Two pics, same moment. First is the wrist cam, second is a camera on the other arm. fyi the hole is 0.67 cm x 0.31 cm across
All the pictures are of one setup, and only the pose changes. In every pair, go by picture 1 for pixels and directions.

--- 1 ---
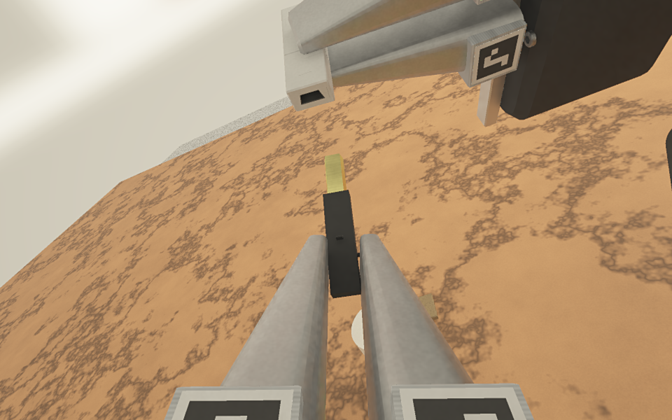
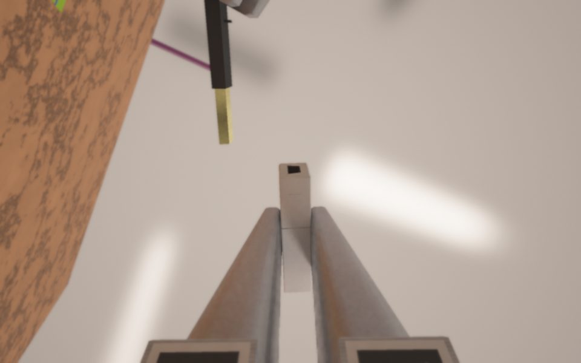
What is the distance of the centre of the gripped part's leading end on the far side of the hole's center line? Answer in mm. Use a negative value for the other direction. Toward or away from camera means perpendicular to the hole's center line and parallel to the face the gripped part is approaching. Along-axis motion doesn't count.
17.4
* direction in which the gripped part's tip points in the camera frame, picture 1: [-0.08, -0.86, 0.51]

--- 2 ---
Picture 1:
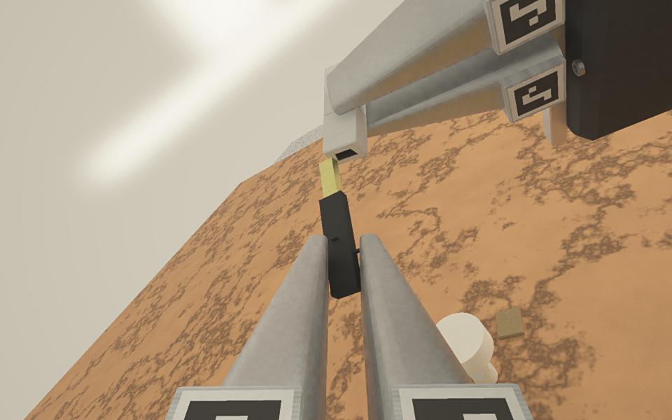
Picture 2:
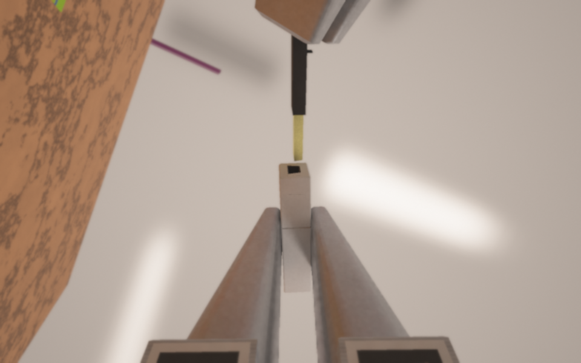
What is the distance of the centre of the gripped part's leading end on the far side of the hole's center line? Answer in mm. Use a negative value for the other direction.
1.7
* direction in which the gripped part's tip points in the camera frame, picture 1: [-0.13, -0.82, 0.56]
